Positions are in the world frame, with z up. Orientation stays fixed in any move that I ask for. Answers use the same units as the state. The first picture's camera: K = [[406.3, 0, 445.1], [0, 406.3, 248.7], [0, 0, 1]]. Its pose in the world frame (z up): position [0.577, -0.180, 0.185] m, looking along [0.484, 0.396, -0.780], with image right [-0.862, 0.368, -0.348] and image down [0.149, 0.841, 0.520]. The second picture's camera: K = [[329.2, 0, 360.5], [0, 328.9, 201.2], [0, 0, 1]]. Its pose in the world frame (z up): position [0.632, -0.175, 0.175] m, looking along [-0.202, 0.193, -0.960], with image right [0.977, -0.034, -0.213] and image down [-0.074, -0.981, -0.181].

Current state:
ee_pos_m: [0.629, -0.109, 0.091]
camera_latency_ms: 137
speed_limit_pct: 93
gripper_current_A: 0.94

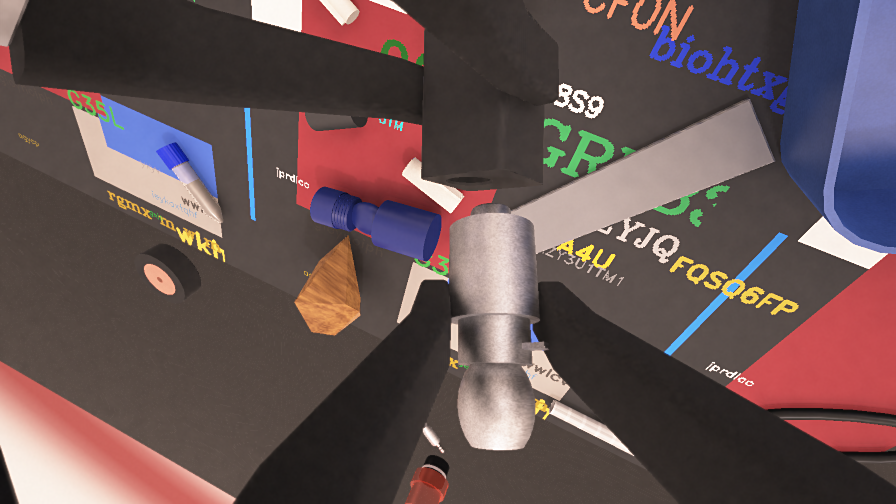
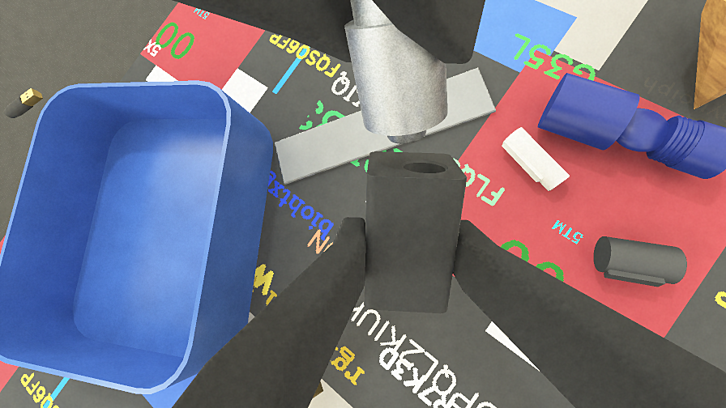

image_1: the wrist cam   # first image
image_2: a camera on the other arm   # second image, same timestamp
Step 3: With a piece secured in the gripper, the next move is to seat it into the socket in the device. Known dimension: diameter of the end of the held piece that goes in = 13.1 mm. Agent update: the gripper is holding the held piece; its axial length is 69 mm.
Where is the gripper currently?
[0.629, -0.109, 0.091]

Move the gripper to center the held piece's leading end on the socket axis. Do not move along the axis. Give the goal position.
[0.636, -0.111, 0.093]
